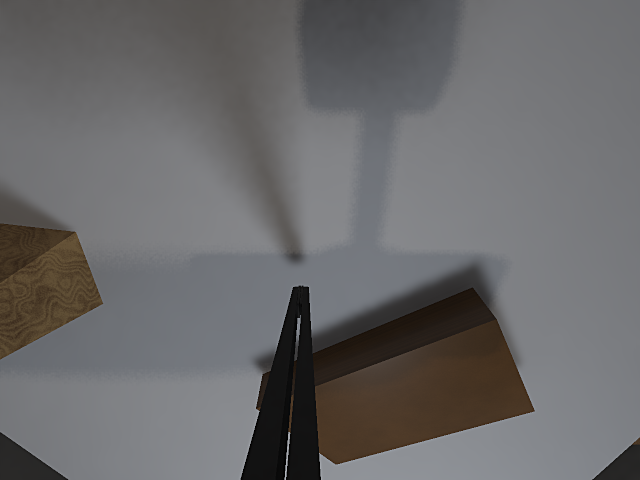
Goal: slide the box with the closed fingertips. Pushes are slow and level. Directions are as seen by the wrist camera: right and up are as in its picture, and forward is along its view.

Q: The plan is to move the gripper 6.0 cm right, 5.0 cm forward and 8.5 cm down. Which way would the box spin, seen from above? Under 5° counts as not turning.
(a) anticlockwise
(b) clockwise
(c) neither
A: c
